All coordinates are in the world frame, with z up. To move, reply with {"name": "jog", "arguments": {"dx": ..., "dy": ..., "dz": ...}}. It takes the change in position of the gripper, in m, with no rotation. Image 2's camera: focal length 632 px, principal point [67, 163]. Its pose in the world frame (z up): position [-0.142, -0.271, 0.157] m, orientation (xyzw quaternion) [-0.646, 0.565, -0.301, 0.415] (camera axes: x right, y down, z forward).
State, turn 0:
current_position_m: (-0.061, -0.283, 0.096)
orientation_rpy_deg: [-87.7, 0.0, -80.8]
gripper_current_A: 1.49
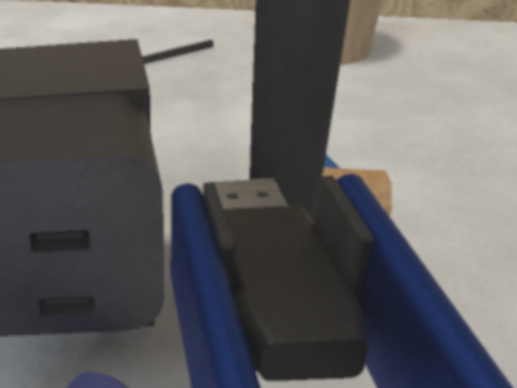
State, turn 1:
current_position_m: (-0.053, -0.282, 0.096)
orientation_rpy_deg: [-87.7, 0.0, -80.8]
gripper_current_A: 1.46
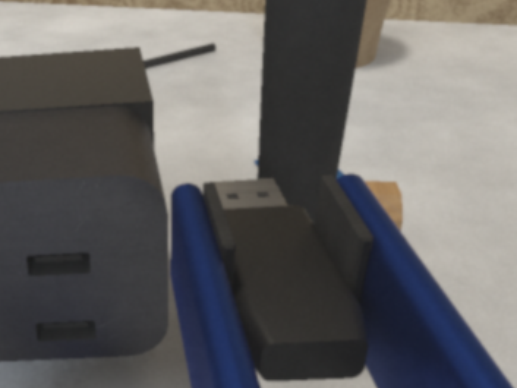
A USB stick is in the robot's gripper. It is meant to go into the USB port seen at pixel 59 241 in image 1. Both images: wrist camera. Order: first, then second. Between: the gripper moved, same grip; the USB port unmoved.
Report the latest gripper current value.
1.46 A
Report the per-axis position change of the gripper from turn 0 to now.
(0.008, 0.001, 0.000)
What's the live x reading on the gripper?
-0.053
